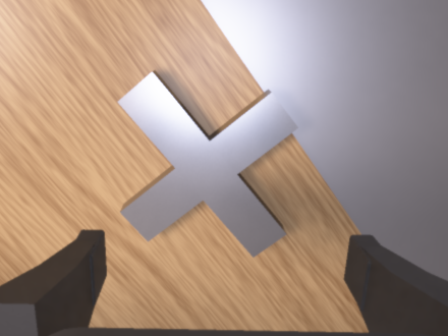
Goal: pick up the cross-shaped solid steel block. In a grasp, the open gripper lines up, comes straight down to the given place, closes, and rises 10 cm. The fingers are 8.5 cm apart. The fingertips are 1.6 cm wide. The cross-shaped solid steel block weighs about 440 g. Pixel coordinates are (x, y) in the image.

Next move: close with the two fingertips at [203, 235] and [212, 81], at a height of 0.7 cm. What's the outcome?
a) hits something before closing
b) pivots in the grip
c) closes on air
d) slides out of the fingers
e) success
e
